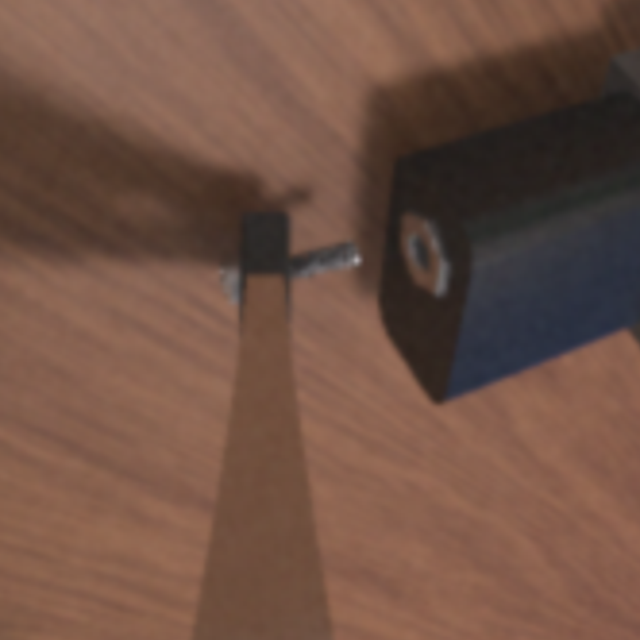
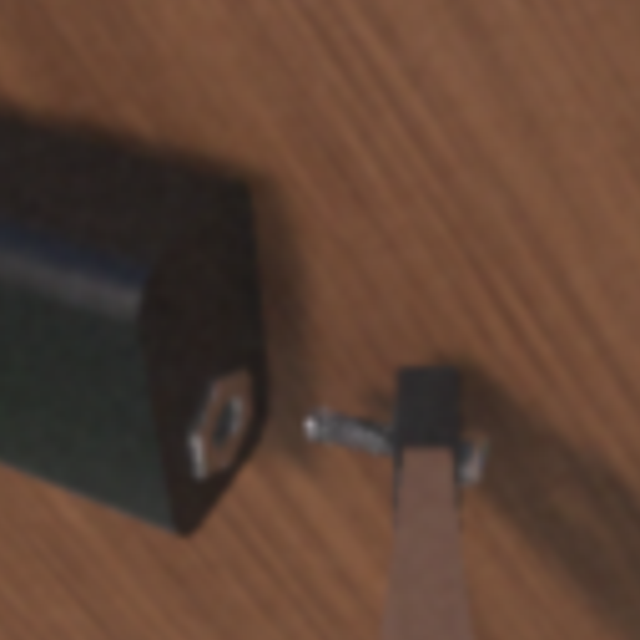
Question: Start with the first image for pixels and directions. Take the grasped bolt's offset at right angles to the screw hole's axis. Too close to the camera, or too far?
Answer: Too far.

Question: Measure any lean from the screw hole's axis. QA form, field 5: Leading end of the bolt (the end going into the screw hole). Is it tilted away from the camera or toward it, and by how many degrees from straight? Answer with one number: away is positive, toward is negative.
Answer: -6.2°

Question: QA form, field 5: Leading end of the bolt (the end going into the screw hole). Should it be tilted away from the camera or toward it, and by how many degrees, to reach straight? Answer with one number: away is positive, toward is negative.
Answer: 6.2°

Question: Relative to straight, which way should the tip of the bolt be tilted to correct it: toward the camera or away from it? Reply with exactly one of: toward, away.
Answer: away

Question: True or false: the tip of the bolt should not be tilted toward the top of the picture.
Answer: False

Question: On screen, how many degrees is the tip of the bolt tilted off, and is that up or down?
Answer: 4.4°, down

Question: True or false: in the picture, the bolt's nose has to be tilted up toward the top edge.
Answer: True

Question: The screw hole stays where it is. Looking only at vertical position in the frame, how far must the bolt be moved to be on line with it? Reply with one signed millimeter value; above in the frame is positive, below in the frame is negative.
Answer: -3.3 mm

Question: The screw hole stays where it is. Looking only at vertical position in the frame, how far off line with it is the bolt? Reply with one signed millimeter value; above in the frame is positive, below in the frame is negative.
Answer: +3.3 mm
